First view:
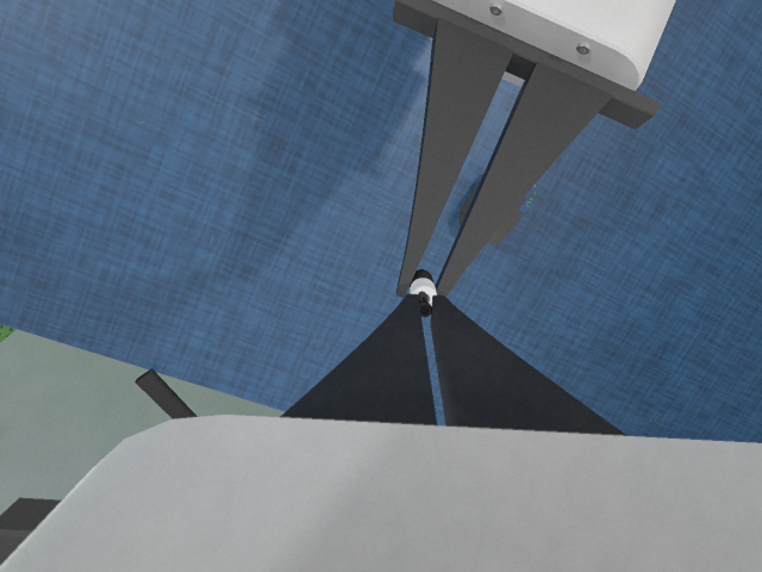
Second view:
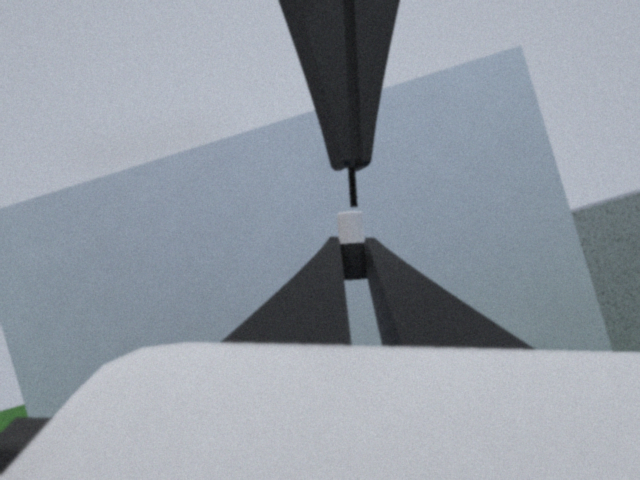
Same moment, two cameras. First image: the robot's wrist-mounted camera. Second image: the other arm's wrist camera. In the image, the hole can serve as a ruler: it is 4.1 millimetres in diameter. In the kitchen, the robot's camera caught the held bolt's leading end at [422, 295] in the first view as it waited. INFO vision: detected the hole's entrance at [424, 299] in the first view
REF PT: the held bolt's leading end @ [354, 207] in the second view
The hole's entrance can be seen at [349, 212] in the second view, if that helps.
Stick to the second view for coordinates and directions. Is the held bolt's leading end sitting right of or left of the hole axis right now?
Right
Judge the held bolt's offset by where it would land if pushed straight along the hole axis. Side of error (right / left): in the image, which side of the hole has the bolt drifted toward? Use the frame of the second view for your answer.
Right
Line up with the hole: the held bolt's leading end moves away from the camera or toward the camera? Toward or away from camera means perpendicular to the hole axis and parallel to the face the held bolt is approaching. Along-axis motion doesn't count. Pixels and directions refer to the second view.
Away
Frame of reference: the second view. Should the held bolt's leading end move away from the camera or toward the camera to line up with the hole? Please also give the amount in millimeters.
1.4 mm away
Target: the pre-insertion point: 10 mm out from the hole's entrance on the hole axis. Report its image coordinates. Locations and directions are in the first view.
[425, 308]
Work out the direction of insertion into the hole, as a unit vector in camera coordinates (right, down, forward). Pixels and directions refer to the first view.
[0.03, -0.27, 0.96]
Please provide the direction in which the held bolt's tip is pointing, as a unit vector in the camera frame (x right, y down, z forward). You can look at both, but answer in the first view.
[0.03, -0.27, 0.96]
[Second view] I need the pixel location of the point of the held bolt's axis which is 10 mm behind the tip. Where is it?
[352, 179]
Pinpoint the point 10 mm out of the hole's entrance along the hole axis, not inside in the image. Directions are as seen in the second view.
[347, 185]
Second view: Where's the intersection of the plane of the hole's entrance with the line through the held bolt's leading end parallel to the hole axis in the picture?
[354, 212]
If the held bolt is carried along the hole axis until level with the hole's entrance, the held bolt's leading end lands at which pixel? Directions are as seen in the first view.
[421, 293]
